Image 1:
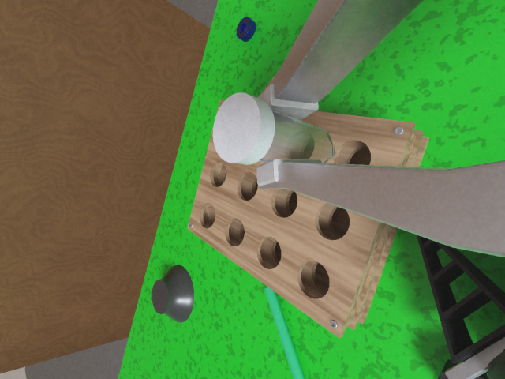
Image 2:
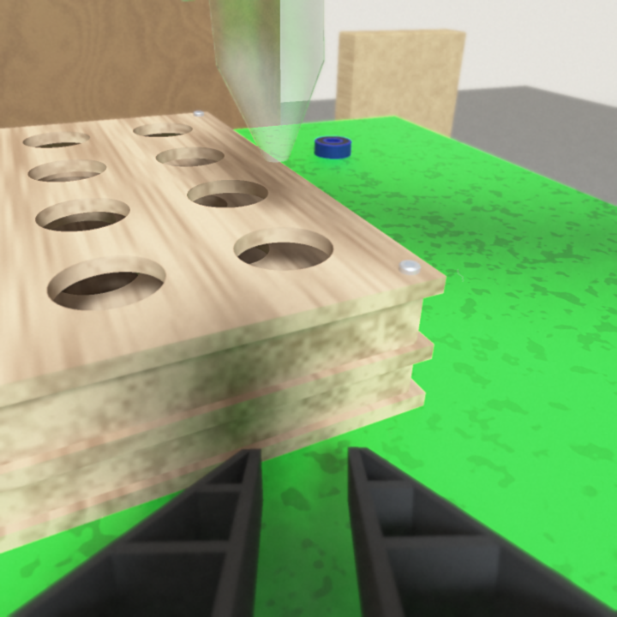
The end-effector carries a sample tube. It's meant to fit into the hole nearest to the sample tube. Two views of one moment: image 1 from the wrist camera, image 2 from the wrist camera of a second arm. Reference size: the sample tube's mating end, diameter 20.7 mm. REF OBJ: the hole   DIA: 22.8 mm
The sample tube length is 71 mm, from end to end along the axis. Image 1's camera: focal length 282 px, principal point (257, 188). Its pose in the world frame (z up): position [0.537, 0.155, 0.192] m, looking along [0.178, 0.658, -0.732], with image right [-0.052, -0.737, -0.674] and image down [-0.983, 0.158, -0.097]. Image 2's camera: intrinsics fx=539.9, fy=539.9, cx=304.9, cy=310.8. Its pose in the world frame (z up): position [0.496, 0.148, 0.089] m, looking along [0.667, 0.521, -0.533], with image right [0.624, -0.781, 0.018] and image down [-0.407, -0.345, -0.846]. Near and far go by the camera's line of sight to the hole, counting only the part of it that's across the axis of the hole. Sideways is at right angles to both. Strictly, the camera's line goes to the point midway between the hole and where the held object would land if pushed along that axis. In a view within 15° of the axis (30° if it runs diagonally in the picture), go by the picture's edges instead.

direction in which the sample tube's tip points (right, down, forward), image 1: [0.68, 0.03, 0.74]
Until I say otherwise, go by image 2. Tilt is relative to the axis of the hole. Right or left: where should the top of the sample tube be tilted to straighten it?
right
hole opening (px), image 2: (283, 247)
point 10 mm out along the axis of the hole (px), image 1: (343, 156)
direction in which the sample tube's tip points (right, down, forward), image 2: [0.03, 0.82, 0.57]
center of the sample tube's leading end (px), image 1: (331, 152)
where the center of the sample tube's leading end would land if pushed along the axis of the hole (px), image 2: (277, 243)
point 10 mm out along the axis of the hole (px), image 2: (283, 205)
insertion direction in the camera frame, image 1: [0.67, 0.10, 0.73]
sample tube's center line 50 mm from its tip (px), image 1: (272, 137)
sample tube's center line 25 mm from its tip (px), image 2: (268, 24)
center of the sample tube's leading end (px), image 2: (276, 158)
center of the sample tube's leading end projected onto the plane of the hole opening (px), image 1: (347, 159)
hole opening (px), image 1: (351, 159)
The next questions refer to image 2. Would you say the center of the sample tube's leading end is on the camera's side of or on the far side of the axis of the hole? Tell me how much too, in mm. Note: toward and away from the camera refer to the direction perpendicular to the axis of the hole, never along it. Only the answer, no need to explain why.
far side, 2 mm
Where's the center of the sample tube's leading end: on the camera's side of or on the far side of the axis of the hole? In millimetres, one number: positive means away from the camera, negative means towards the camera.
2
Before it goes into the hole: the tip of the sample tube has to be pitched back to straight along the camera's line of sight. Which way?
Toward the lens
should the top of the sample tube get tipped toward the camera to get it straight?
no
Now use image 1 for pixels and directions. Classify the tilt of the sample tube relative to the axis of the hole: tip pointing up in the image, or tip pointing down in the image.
up
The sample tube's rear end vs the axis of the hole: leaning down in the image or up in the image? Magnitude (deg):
down, 3°
